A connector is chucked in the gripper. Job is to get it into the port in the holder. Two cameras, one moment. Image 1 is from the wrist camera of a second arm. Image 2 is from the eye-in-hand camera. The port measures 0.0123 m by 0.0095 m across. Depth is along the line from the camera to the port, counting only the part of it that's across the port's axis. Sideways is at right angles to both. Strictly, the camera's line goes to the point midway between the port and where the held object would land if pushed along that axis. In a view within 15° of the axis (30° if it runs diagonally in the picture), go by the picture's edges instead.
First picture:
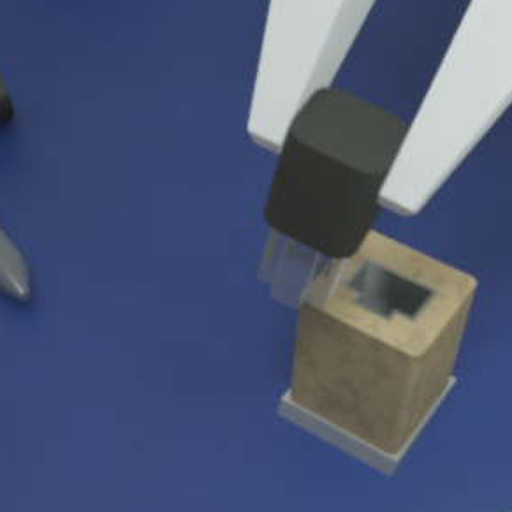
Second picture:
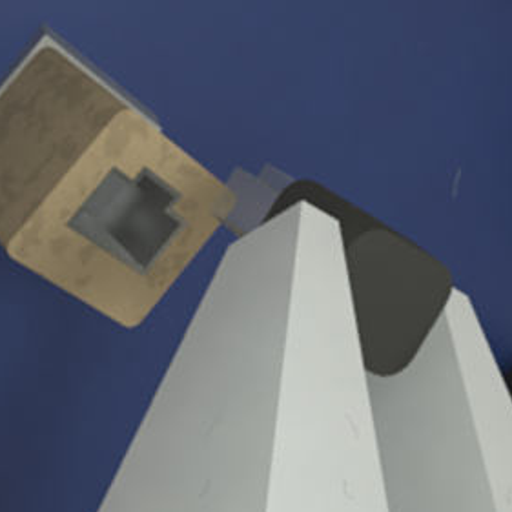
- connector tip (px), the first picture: [297, 281]
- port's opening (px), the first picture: [389, 288]
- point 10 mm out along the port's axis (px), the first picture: [398, 243]
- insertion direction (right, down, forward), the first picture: [-0.05, 0.69, 0.73]
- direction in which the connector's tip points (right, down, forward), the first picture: [-0.20, 0.60, 0.78]
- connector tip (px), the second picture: [257, 207]
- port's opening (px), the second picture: [129, 223]
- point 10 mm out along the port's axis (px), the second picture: [165, 258]
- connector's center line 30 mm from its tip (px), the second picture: [372, 296]
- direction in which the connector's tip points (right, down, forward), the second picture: [-0.46, -0.25, 0.85]
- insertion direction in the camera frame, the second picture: [-0.57, -0.35, 0.74]
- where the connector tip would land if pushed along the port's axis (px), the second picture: [242, 196]
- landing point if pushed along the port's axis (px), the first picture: [295, 298]

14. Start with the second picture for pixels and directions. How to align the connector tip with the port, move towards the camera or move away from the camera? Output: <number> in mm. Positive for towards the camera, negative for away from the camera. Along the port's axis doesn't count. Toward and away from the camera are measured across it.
+10.5

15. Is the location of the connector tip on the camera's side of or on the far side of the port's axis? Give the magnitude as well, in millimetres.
far side, 10.5 mm

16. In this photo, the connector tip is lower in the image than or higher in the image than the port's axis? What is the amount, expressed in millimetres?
higher, 11.8 mm

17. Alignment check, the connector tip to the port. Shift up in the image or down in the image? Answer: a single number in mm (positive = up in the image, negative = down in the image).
-11.8

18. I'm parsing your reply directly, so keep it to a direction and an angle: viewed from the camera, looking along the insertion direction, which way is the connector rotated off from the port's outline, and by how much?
counterclockwise 8°

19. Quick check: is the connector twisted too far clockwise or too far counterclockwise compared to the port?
counterclockwise

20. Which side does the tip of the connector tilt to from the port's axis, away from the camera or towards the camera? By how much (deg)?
away, 10 deg

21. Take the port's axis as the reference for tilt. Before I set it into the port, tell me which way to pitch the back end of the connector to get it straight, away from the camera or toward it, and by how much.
Away from the camera by 10°

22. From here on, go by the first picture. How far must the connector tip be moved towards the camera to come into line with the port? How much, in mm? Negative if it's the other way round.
-5.4

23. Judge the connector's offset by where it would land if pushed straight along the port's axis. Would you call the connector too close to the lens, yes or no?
Yes
